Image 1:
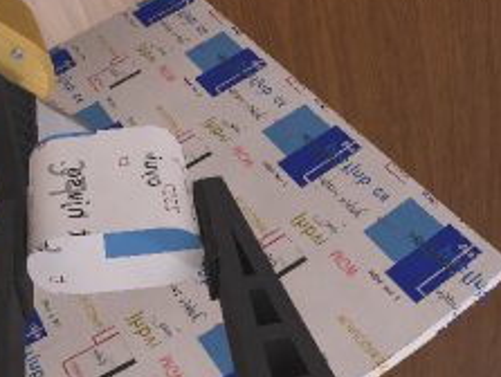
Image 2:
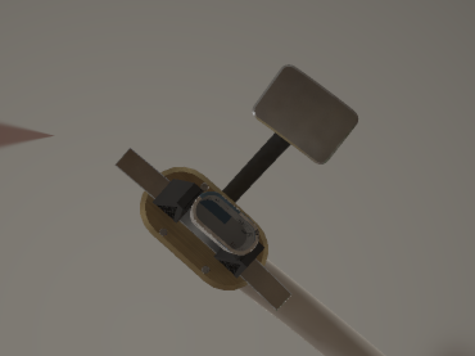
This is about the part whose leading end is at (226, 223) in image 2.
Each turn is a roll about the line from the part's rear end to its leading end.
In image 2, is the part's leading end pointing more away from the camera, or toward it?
toward
